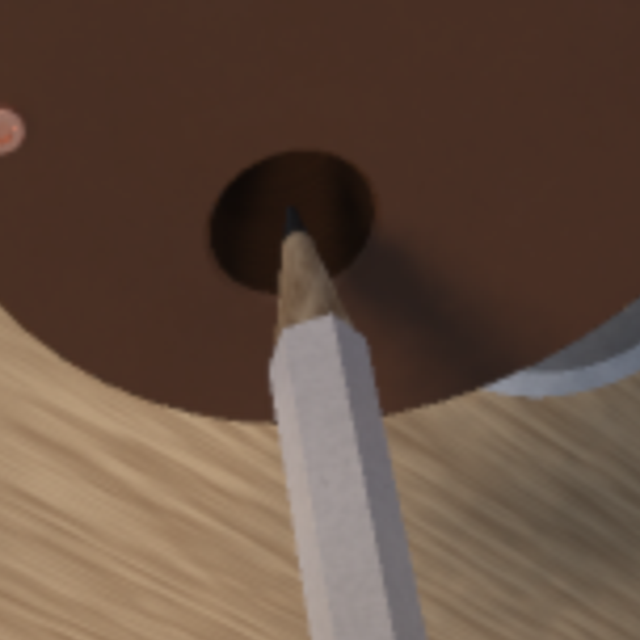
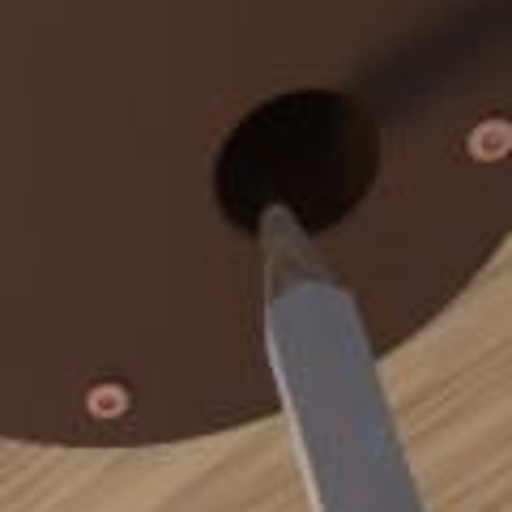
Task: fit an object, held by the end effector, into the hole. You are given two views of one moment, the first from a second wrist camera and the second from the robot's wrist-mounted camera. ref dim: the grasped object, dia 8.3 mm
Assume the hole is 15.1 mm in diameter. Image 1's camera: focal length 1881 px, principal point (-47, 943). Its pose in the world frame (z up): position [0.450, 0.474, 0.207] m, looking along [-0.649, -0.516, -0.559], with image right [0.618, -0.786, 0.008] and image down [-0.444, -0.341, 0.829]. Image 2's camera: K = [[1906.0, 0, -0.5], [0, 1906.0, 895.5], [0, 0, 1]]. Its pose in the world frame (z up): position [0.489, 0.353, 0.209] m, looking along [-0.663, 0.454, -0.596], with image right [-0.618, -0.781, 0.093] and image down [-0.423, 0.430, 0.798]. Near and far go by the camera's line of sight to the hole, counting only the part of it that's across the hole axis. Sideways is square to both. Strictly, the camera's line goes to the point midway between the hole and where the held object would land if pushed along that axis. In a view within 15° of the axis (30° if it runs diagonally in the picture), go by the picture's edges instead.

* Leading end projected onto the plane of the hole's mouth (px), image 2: (263, 173)
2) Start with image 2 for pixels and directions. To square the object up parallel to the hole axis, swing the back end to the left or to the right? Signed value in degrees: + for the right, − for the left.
0.0
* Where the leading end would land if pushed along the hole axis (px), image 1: (288, 197)
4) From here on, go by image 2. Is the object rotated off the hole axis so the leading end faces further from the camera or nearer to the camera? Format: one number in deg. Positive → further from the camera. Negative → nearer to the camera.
+0.1
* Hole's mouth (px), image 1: (292, 229)
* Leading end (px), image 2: (266, 185)
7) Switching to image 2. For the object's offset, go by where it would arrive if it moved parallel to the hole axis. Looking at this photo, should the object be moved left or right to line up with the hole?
It should be moved right.
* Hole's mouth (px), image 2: (299, 170)
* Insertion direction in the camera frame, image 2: [-0.09, -0.80, 0.60]
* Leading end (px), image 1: (291, 210)
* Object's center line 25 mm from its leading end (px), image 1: (324, 394)
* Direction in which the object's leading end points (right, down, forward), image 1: [-0.01, -0.83, 0.56]
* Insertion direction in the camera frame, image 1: [-0.01, -0.83, 0.56]
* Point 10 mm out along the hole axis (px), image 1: (304, 297)
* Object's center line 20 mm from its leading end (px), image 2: (308, 321)
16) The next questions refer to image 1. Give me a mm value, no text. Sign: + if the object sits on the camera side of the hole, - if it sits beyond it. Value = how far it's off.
3
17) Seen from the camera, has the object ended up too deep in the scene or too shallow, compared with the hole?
Too shallow
